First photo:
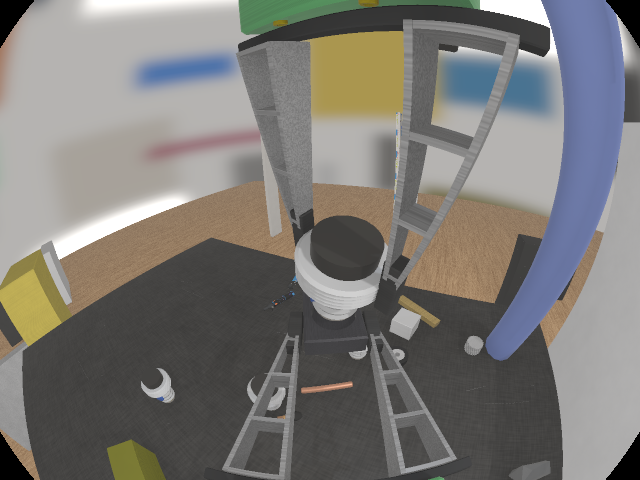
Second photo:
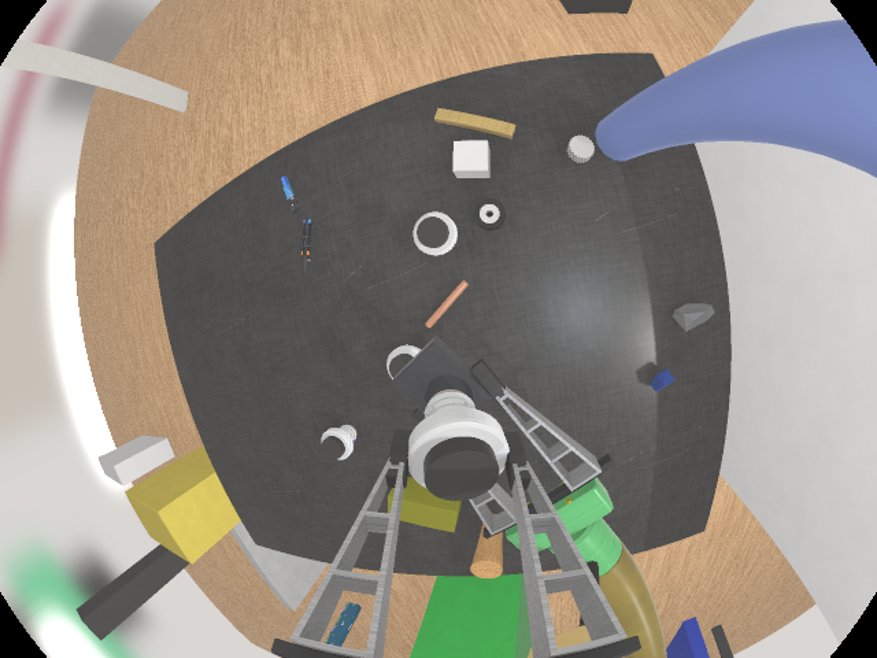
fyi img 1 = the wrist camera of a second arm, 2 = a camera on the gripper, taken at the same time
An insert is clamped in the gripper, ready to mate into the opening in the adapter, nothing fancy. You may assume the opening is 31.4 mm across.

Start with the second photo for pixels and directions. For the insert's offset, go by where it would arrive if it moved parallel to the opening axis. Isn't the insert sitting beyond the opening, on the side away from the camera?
Yes
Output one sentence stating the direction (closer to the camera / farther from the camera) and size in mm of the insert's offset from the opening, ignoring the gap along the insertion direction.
The insert is 1.2 mm farther from the camera.
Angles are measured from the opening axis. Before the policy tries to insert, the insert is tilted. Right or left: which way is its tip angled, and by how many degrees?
Left, 13 degrees
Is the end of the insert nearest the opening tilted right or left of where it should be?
left
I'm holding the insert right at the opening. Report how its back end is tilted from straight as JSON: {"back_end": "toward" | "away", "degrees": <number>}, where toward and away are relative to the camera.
{"back_end": "away", "degrees": 6}
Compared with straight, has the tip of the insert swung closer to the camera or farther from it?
closer
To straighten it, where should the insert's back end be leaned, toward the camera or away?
It should be leaned toward the camera.
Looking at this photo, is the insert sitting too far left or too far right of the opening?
It's sitting too far right.
